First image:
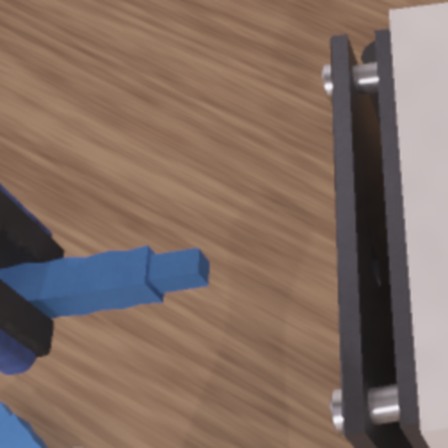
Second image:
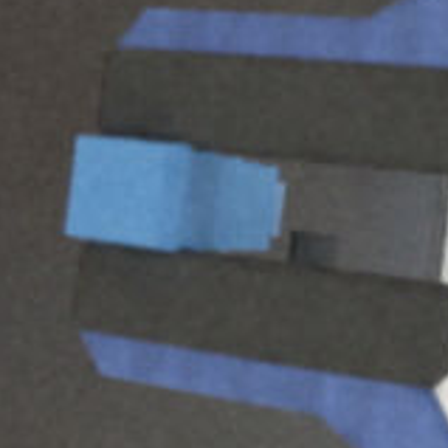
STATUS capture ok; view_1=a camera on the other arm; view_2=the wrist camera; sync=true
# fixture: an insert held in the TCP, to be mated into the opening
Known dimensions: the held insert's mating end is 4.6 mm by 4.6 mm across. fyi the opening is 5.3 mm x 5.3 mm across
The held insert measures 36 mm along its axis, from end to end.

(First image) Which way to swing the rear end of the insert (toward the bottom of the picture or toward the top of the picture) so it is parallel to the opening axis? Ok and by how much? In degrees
0.0°
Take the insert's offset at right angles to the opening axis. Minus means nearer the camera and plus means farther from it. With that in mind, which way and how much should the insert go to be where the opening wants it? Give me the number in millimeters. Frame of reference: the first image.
-2.5 mm
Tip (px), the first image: [204, 266]
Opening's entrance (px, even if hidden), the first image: [357, 268]
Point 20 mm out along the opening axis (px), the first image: [229, 288]
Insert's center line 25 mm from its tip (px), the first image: [42, 291]
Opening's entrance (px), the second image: [311, 257]
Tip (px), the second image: [258, 207]
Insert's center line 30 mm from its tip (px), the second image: [144, 193]
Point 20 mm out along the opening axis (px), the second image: [264, 258]
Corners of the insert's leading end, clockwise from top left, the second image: [237, 178], [285, 183], [279, 236], [231, 230]
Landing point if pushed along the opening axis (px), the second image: [316, 214]
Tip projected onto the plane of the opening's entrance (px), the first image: [356, 243]
